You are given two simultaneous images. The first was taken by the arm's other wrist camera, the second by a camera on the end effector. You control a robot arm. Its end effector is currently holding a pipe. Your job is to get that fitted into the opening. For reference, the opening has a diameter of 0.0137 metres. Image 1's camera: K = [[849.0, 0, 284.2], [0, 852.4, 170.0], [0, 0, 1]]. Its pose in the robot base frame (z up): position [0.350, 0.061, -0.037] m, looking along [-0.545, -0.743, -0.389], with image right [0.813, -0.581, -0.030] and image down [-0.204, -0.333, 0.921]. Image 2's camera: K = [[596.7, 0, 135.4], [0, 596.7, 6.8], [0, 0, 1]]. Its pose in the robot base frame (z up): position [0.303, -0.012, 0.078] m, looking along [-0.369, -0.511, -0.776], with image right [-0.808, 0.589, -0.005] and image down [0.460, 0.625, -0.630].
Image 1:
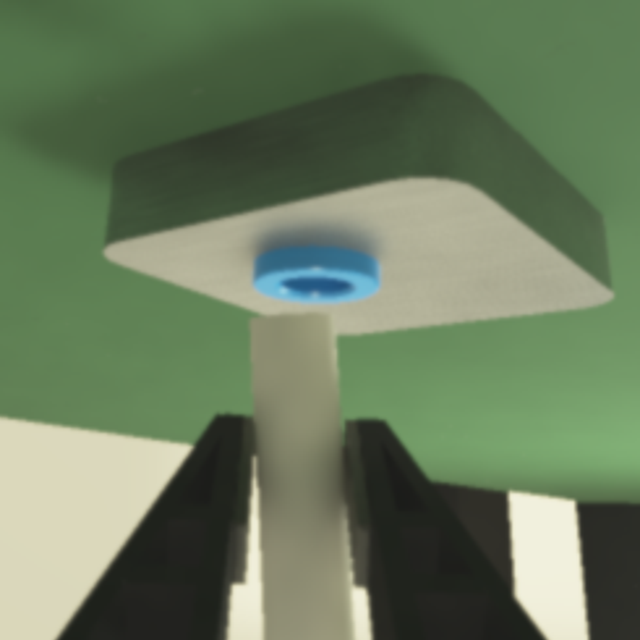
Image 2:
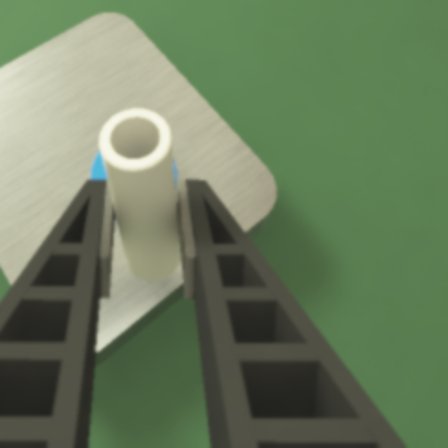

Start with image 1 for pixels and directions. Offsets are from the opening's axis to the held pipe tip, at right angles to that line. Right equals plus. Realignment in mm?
3.9 mm
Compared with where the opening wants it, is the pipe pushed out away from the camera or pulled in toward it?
Pulled in
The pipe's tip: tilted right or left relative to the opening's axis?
Left
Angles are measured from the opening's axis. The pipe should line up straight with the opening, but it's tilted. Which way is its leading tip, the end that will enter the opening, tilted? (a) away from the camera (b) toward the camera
b
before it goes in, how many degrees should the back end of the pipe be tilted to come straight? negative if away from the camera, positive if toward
+8°
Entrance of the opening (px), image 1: [315, 287]
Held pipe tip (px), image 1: [291, 317]
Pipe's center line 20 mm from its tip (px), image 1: [299, 453]
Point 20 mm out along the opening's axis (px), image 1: [313, 397]
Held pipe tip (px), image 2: [153, 252]
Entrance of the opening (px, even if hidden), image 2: [134, 172]
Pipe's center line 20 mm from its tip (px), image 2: [146, 211]
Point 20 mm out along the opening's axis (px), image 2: [133, 139]
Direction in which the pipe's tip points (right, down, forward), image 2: [0.09, 0.72, 0.68]
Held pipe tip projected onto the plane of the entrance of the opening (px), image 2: [152, 267]
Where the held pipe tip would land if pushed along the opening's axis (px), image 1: [293, 246]
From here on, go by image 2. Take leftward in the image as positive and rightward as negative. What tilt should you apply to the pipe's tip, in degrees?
5°
